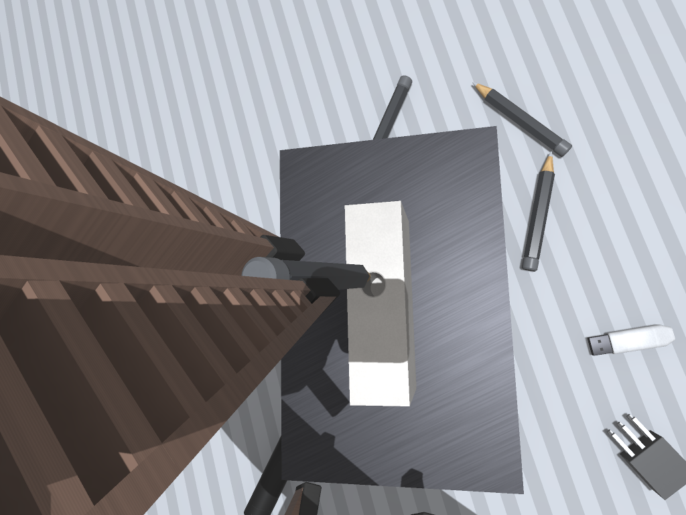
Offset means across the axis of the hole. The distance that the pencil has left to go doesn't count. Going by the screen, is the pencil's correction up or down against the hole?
The correction is down on the screen.
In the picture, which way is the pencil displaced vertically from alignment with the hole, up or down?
Up
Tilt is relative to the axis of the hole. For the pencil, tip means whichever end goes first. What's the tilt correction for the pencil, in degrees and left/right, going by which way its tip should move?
10° left
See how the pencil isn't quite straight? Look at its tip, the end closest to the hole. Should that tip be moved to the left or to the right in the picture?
Left
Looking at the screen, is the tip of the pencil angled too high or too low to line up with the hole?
Too high
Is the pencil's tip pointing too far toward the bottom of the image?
No
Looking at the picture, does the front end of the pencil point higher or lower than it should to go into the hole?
higher
